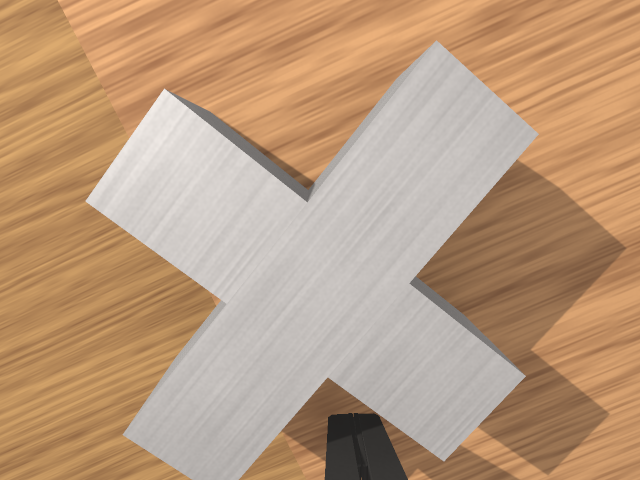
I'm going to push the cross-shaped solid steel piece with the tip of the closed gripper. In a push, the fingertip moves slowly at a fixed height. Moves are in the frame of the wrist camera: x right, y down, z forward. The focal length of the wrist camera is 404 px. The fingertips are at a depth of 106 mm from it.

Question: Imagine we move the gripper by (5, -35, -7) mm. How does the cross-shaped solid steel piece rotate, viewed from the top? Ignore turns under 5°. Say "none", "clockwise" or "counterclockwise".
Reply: counterclockwise
